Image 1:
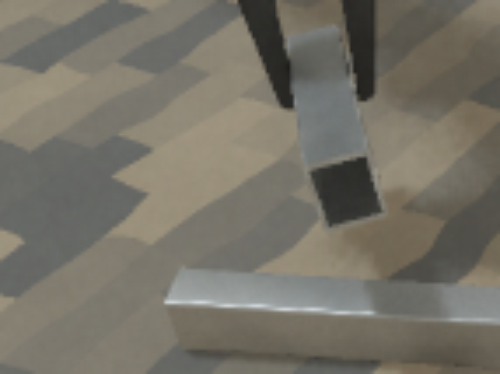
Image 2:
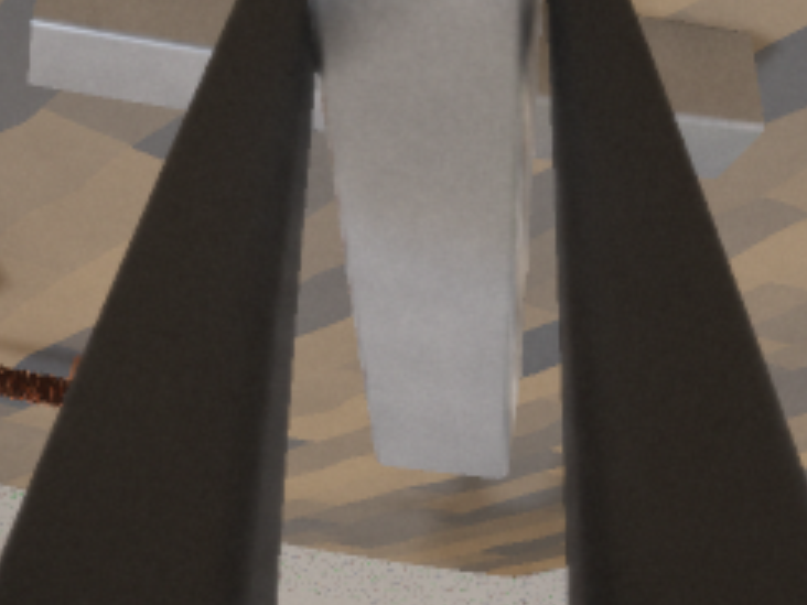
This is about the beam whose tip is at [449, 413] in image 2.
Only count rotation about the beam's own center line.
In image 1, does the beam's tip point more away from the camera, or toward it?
Toward
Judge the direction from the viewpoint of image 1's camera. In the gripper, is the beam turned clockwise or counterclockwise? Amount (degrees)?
7° counterclockwise
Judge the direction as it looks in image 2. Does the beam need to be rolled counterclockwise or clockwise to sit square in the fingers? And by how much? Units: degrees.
7° counterclockwise
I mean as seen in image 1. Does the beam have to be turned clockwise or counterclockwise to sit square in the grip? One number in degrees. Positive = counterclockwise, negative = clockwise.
-7
